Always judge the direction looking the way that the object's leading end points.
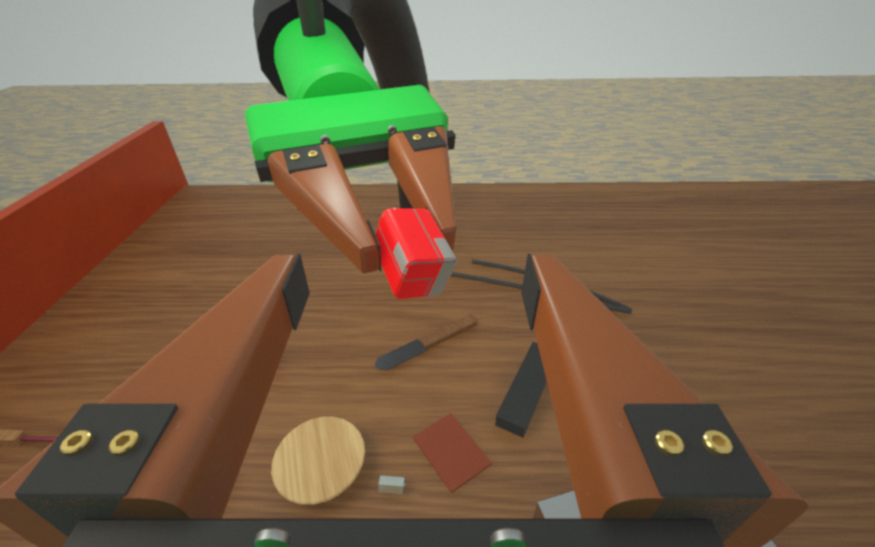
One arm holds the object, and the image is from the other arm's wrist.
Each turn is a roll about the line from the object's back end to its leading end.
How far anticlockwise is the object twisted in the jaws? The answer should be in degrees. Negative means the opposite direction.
16

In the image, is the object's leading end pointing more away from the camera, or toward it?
toward
